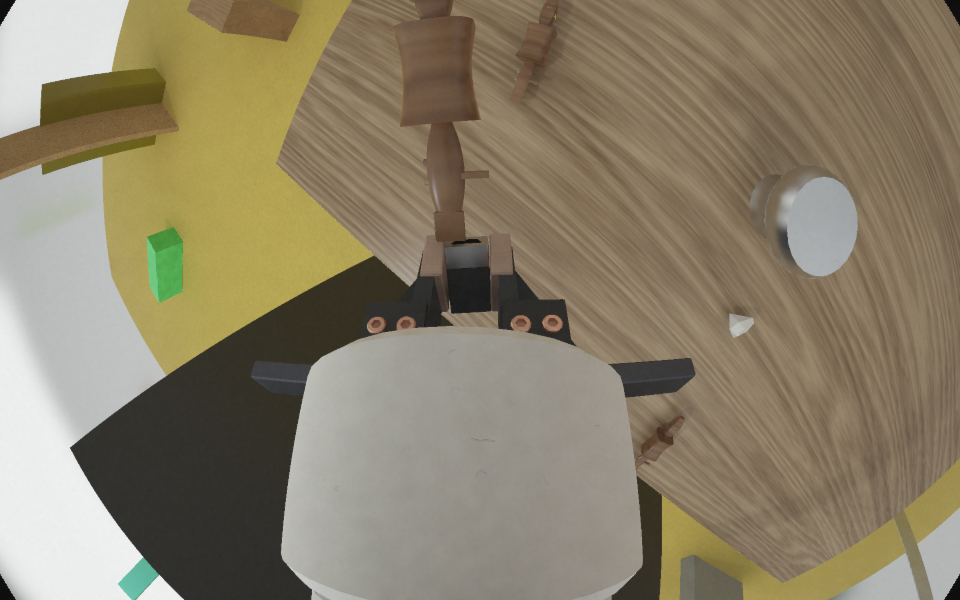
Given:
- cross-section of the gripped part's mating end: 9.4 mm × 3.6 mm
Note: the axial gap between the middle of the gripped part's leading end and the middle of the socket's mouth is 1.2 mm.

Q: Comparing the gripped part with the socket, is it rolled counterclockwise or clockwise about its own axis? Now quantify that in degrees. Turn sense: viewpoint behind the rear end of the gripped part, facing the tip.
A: 5° clockwise
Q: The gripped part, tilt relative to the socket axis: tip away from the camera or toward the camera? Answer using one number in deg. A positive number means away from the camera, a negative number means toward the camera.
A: 0
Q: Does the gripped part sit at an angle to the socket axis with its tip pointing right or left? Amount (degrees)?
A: 0°
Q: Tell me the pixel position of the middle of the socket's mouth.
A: (466, 241)
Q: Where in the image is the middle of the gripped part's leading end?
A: (451, 239)
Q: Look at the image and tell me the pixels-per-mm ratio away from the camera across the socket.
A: 1.1
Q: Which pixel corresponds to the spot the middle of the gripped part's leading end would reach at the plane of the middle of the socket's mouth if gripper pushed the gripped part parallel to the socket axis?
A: (451, 242)
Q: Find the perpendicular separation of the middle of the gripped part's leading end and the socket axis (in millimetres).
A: 5
